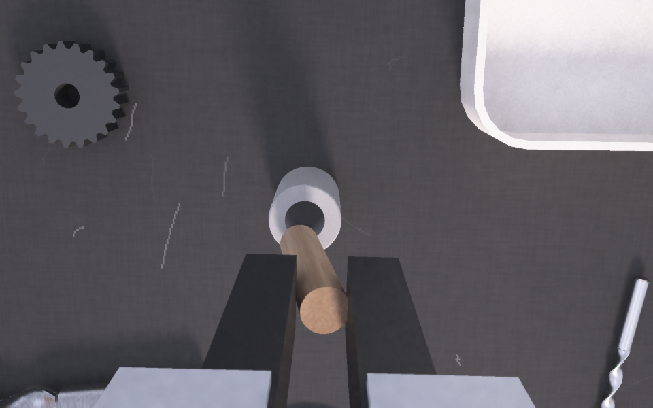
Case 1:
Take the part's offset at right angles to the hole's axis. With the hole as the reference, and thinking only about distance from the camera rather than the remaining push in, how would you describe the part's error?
Further from the camera than the target
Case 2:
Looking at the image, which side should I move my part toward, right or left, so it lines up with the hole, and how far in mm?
Right, 1 mm
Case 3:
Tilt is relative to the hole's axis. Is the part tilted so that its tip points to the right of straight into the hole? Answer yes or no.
no
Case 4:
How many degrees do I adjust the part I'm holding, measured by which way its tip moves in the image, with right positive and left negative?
10°
